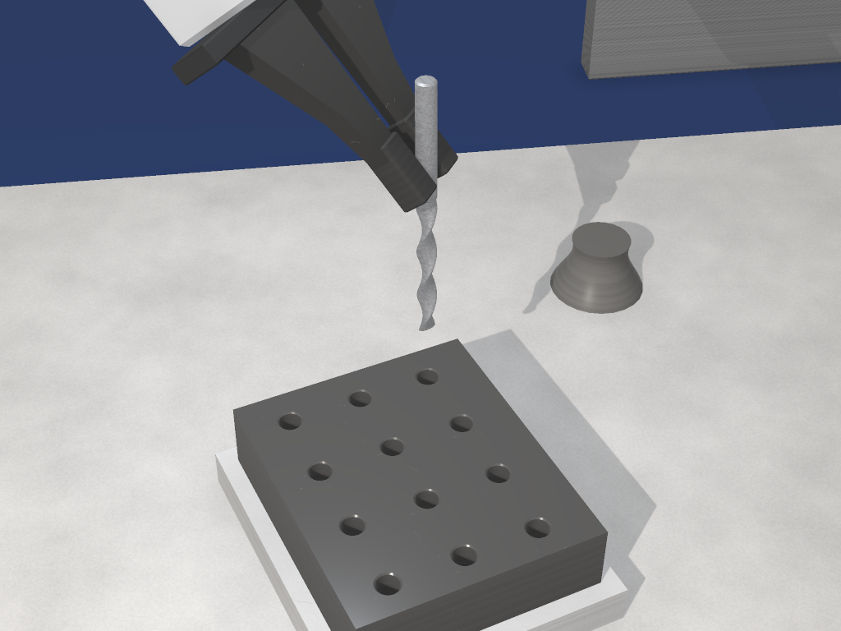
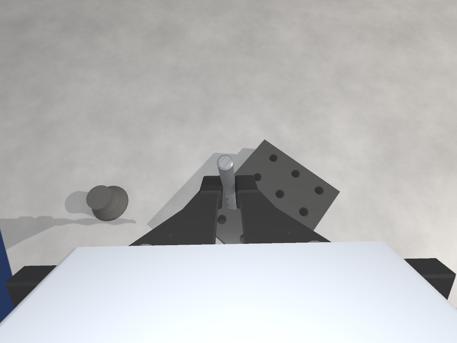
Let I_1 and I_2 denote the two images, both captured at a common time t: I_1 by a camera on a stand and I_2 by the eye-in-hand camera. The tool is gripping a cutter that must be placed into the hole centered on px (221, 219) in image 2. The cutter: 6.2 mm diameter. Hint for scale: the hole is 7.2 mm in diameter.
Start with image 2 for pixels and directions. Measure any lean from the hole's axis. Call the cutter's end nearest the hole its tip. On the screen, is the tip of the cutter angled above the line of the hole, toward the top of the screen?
Yes
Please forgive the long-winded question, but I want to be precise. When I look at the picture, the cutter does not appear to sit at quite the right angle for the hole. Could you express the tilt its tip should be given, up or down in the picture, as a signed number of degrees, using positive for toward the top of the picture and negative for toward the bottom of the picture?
-2°
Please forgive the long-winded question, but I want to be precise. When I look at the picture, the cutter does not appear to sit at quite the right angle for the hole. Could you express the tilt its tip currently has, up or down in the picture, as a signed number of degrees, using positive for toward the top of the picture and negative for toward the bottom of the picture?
+2°
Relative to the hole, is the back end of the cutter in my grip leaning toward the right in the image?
No
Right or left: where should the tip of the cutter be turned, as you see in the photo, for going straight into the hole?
left
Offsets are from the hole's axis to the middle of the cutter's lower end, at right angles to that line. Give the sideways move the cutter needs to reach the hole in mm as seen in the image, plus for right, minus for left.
-8.6 mm
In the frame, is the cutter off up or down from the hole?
up
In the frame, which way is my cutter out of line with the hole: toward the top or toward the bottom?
top
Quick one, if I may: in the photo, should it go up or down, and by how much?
Down, 3.1 mm
